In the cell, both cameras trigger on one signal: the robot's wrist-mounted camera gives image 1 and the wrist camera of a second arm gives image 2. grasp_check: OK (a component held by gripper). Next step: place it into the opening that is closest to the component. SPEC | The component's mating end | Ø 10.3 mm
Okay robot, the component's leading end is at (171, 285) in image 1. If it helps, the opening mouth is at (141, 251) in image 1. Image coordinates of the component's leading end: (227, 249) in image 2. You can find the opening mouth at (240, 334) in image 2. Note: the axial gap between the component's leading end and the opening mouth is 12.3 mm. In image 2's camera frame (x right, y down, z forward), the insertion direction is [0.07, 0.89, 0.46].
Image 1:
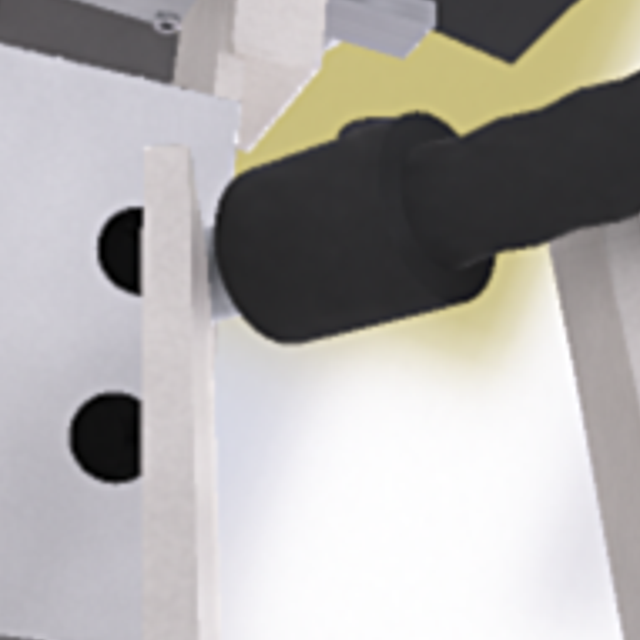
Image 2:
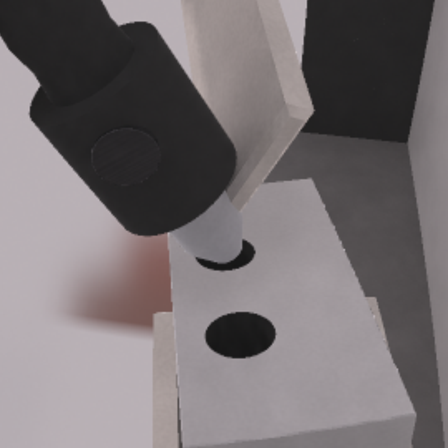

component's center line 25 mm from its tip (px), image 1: (347, 235)
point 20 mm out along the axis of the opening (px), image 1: (194, 223)
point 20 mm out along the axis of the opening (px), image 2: (233, 226)
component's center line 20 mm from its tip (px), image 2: (159, 161)
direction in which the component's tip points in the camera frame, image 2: [0.47, 0.67, 0.57]
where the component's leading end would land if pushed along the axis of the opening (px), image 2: (231, 311)
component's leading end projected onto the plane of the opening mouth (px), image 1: (140, 298)
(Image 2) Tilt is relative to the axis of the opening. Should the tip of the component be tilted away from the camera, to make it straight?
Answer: No
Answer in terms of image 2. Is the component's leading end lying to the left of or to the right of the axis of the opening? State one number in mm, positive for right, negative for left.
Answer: -1.1
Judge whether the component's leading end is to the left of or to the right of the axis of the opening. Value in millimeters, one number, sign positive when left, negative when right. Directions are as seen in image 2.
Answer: 1.1
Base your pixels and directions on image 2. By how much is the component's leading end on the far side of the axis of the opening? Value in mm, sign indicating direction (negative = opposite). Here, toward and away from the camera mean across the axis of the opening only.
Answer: 5.7
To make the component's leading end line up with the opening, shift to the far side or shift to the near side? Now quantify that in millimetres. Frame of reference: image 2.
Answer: 5.7 mm to the near side
